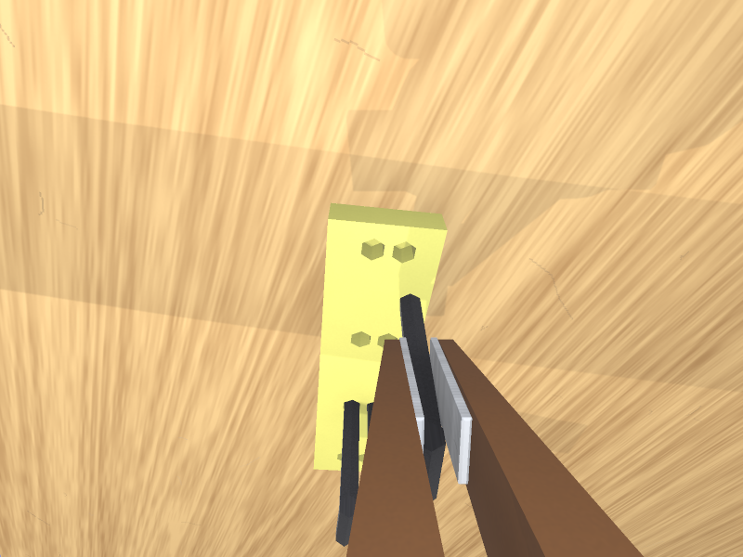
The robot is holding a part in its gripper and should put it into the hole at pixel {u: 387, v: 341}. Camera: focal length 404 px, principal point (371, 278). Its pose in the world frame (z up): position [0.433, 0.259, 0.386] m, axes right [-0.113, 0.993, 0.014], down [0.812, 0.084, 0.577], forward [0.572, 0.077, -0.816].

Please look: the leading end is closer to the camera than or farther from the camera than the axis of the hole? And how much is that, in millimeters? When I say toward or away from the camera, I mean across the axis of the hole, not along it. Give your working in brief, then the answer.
Leading end at (409, 301), hole at (387, 341)
Gap along the axis ≈ 7.5 mm
Pushed straight in, it lands at (407, 288)
Its miss has a component of 50.4 px closer to the camera
Scale that way ≈ 2.03 px/mm
Offset = 50.4 / 2.03 = 24.8 mm
So: 24.8 mm closer
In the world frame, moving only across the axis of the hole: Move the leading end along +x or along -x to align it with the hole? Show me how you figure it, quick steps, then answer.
Move right ≈ -9.6 mm, along [-0.22, 0.97, 0.00]
Move farther from the camera ≈ 24.9 mm, along [0.97, 0.22, 0.00]
x: -9.6 × -0.22 + 24.9 × 0.97 = 26.3 mm
So: +x
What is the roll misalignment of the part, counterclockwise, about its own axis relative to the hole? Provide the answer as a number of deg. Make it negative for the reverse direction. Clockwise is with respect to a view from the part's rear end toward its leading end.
+6
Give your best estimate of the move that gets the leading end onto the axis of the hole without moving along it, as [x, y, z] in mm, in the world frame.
[26.4, -3.7, 0.0]
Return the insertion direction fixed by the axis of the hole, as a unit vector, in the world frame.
[0.00, 0.00, -1.00]
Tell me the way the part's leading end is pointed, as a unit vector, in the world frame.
[0.02, 0.02, -1.00]
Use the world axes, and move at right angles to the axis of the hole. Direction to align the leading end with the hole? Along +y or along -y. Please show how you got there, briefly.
Move right ≈ -9.6 mm, along [-0.22, 0.97, 0.00]
Move farther from the camera ≈ 24.9 mm, along [0.97, 0.22, 0.00]
y: -9.6 × 0.97 + 24.9 × 0.22 = -3.8 mm
So: -y
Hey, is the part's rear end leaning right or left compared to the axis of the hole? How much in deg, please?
1 deg left
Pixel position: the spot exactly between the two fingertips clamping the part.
(417, 360)
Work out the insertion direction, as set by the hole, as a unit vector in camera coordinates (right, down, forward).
[-0.01, -0.58, 0.82]
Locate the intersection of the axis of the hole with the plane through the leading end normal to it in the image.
(388, 355)
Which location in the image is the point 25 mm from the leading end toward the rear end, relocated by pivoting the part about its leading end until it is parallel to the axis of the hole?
(417, 355)
